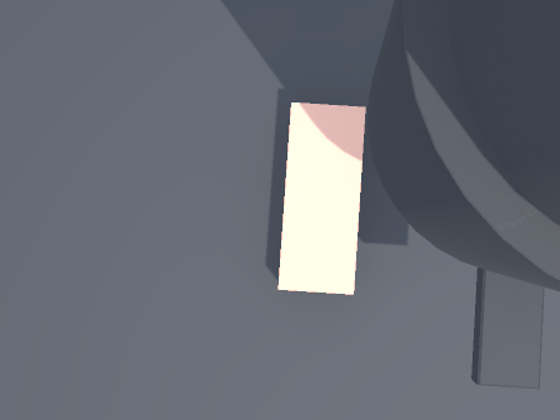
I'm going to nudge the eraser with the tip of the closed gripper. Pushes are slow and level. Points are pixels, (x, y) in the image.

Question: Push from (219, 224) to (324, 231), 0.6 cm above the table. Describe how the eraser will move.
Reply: It slides, and turns counterclockwise by about 25° (seen from above).
